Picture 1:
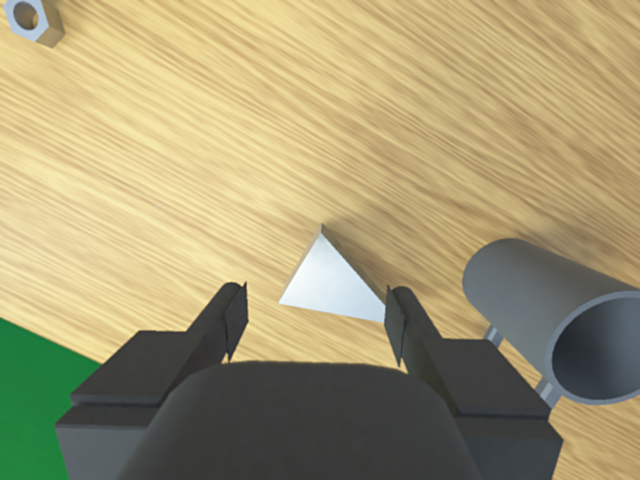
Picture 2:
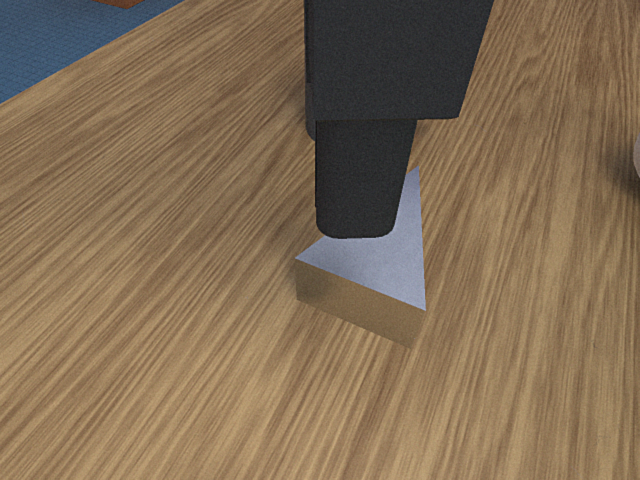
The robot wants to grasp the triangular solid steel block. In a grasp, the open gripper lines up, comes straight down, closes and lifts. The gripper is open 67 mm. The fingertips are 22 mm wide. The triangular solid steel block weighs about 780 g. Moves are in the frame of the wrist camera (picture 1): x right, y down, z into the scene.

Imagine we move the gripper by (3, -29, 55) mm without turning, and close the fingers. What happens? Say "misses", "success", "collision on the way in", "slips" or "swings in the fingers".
misses
